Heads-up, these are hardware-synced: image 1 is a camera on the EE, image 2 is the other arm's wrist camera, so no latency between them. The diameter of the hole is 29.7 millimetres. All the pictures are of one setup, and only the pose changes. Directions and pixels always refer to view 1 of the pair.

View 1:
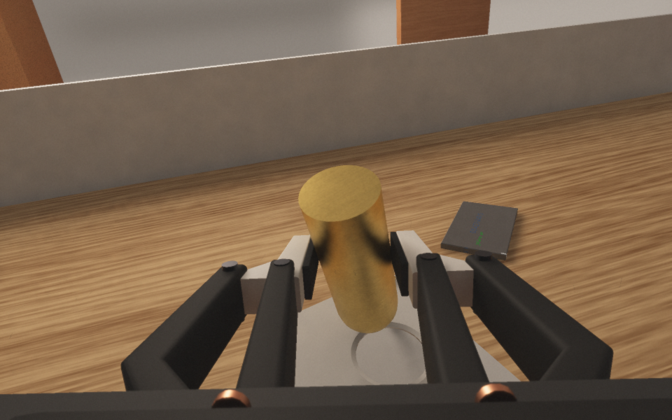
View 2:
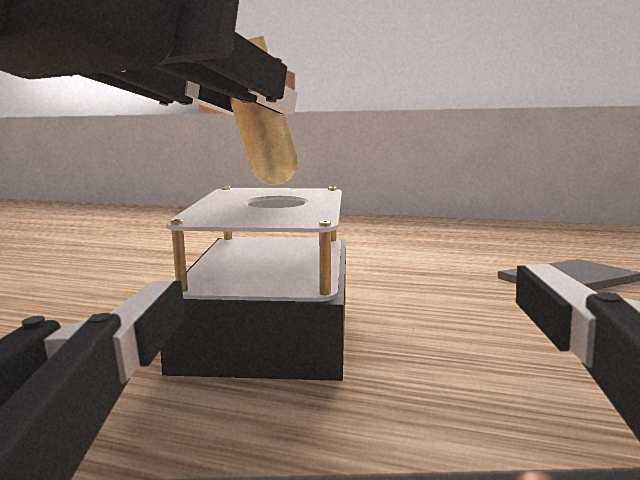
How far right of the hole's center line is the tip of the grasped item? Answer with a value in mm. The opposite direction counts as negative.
-9.2
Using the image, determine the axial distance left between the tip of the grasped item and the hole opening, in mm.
7.2 mm

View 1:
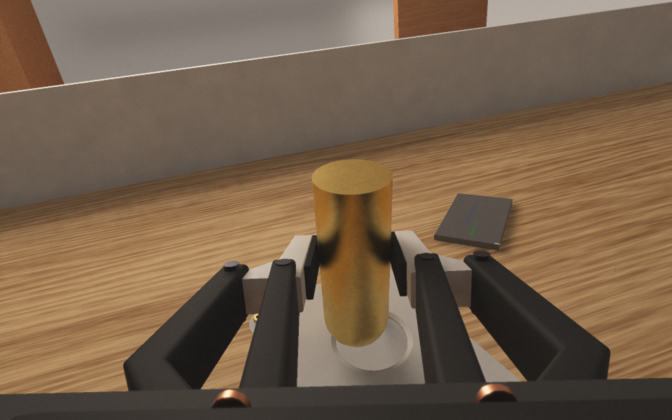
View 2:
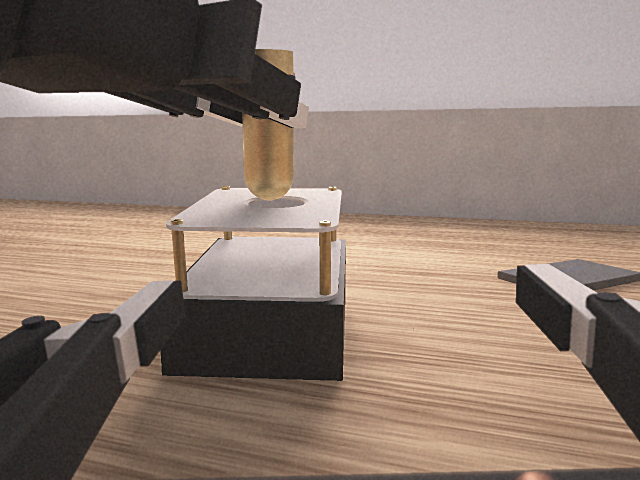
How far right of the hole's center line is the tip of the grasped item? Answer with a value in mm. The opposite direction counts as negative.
-6.1
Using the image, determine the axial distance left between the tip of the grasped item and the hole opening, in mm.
0.2 mm

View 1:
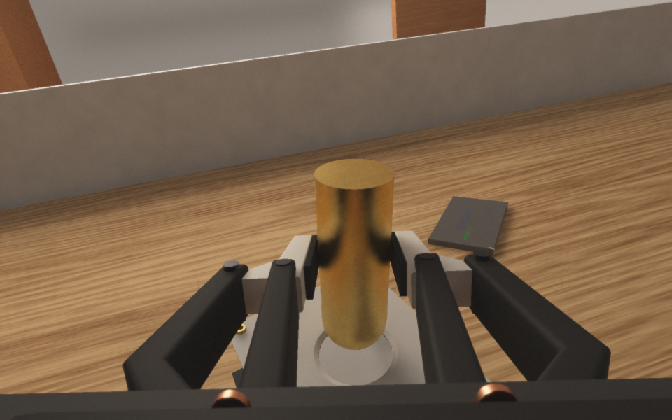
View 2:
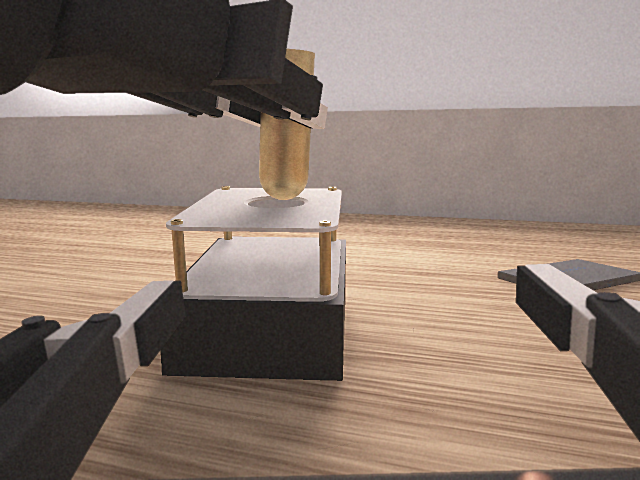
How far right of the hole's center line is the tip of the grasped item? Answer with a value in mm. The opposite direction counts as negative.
-0.2
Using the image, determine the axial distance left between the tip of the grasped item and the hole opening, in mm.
0.3 mm

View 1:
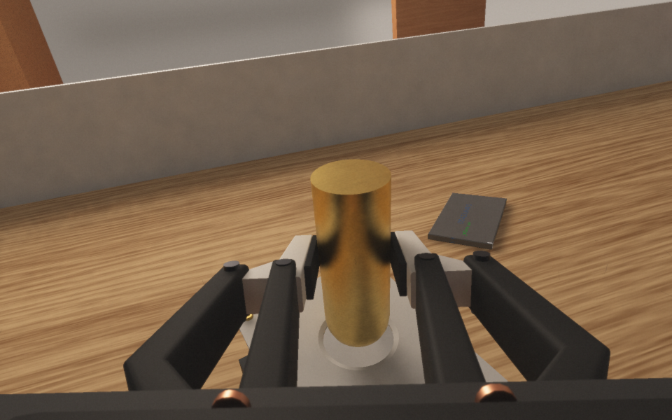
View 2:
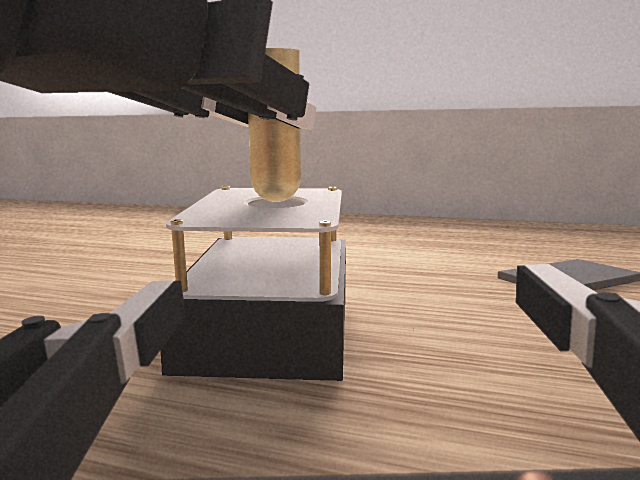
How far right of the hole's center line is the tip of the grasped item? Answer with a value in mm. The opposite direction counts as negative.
0.0
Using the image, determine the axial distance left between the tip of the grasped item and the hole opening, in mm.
0.1 mm

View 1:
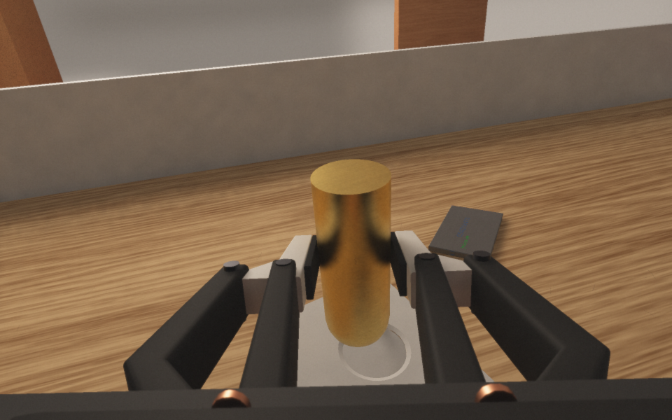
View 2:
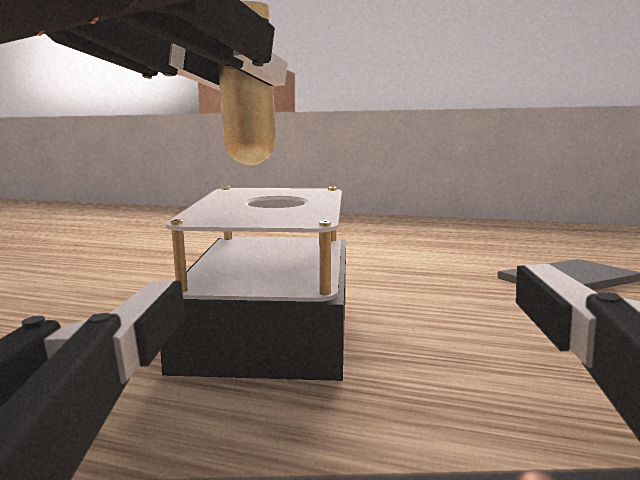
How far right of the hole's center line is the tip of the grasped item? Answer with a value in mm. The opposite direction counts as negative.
-7.3
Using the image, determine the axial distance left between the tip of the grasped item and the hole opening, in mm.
19.7 mm

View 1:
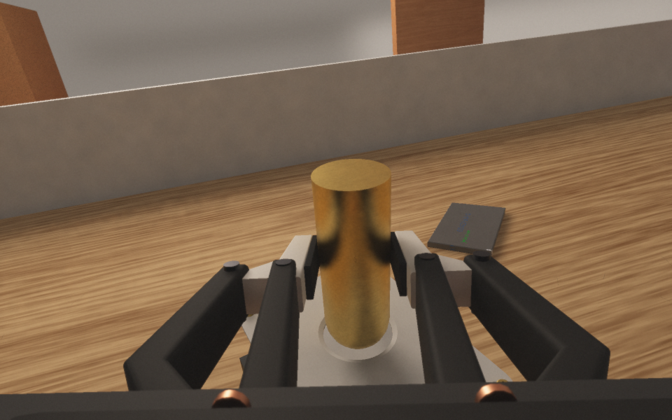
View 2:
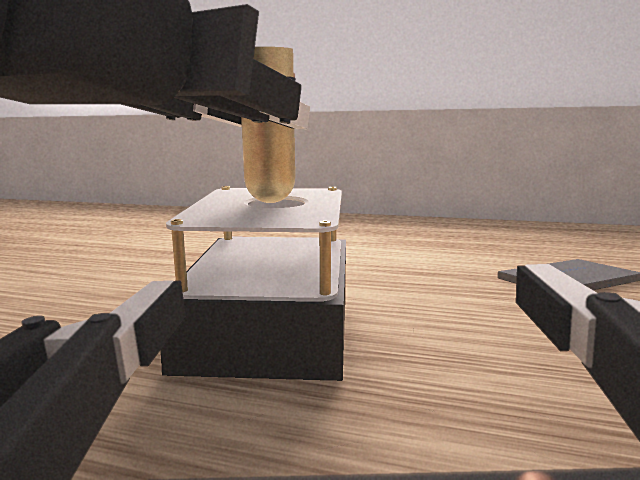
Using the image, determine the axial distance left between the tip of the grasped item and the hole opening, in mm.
0.4 mm
